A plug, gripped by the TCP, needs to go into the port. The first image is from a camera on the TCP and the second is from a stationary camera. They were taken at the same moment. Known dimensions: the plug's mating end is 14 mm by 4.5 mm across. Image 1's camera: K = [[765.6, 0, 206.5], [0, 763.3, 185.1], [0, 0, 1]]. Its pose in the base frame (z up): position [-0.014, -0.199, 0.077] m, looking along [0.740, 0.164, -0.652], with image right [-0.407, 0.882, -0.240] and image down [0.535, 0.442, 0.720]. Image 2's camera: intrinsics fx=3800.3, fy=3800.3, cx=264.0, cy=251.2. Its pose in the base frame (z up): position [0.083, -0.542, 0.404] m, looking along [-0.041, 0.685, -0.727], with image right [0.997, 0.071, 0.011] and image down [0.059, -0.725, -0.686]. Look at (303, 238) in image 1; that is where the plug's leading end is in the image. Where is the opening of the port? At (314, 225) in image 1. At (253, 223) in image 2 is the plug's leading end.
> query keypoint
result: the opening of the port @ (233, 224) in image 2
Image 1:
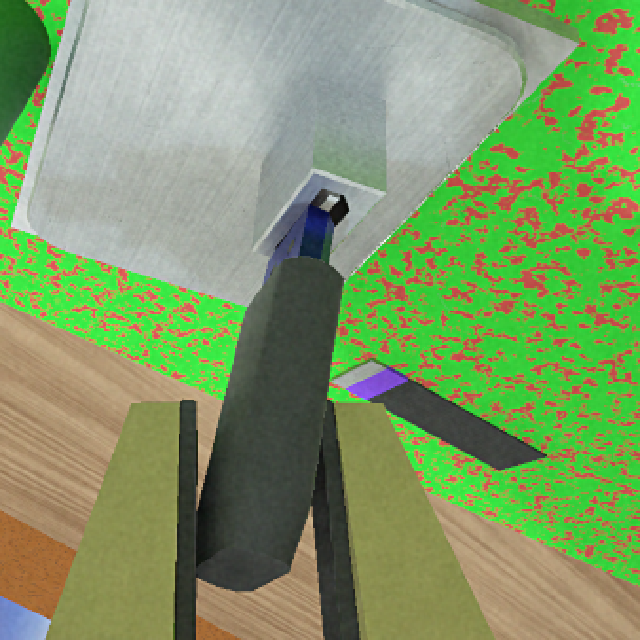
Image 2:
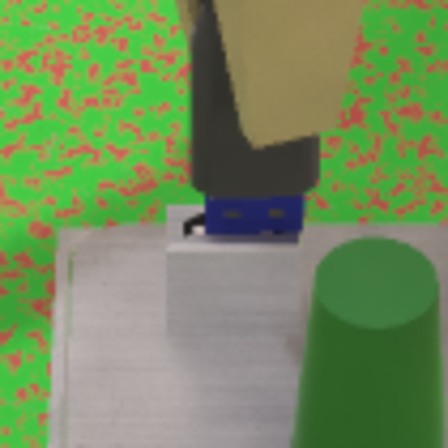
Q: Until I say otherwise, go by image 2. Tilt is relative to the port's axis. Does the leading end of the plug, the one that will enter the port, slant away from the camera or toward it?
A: away
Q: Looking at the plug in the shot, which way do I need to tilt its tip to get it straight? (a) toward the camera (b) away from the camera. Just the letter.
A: a
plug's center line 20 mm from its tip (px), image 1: (276, 374)
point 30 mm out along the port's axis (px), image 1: (300, 455)
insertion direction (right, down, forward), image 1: [0.14, -0.76, 0.64]
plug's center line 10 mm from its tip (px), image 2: (254, 173)
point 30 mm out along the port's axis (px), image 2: (234, 56)
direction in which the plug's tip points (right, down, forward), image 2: [-0.01, 0.69, 0.72]
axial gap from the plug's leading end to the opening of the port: 0.4 mm
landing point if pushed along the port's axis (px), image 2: (253, 225)
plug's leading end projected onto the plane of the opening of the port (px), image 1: (303, 236)
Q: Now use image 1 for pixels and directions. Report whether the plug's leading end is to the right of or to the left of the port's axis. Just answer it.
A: left
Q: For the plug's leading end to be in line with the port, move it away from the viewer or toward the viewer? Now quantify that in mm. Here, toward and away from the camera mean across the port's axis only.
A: 2.5 mm toward
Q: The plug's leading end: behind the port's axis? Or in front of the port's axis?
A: behind
